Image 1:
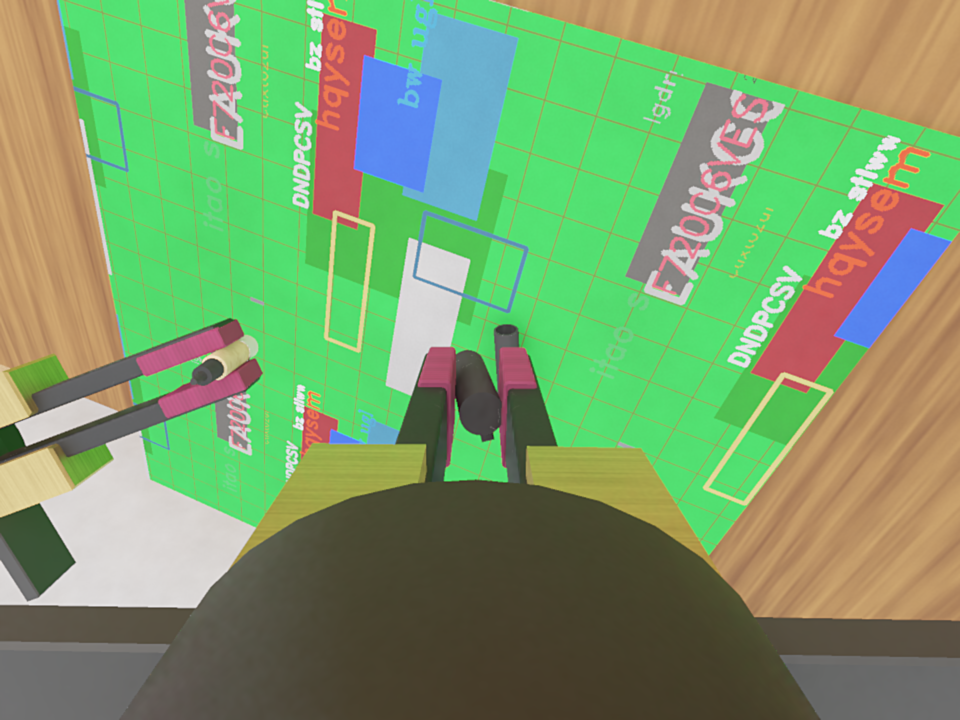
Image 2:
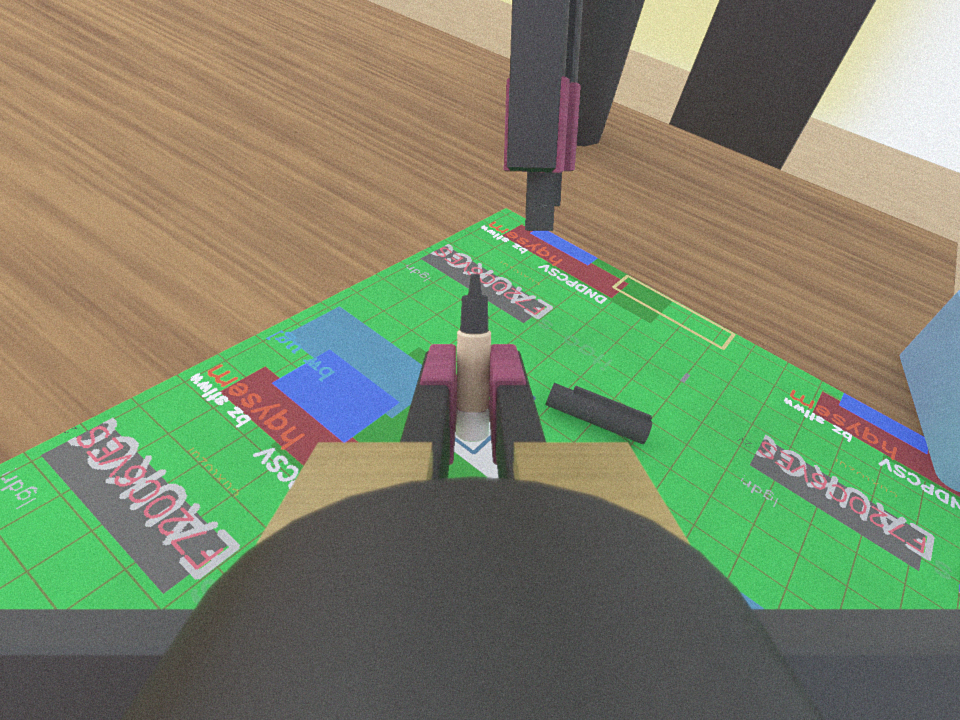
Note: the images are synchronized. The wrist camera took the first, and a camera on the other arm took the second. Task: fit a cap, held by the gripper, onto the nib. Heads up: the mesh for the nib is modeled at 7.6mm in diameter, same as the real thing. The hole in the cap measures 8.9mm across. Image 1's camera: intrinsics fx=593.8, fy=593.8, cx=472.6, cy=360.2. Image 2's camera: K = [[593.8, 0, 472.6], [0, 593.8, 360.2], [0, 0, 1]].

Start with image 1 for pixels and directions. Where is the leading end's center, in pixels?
[467, 366]
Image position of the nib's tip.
[193, 381]
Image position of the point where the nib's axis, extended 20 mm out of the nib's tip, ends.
[161, 403]
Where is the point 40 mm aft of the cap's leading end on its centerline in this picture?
[479, 405]
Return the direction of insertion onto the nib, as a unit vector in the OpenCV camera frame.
[0.01, -0.28, 0.96]
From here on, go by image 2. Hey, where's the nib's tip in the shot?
[475, 274]
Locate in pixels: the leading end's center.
[539, 230]
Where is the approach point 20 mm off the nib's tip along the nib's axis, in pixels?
[476, 194]
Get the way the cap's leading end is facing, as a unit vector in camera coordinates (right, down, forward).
[-0.02, 0.97, 0.24]
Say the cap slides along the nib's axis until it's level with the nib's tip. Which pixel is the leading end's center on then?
[539, 232]
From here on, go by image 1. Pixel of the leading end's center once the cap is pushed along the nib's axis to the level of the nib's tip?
[467, 365]
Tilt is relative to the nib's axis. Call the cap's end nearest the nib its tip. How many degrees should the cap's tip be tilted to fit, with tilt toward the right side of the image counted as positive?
6°
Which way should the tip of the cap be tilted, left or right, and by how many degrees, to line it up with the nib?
Right, 6 degrees
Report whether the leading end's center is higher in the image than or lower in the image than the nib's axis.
Higher
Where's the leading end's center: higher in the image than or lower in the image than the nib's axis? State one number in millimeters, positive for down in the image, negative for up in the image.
-5.7
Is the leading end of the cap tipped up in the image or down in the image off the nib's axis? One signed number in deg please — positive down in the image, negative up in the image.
+2
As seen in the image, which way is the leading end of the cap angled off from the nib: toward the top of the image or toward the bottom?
bottom
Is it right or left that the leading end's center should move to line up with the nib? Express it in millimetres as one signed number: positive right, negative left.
-89.1
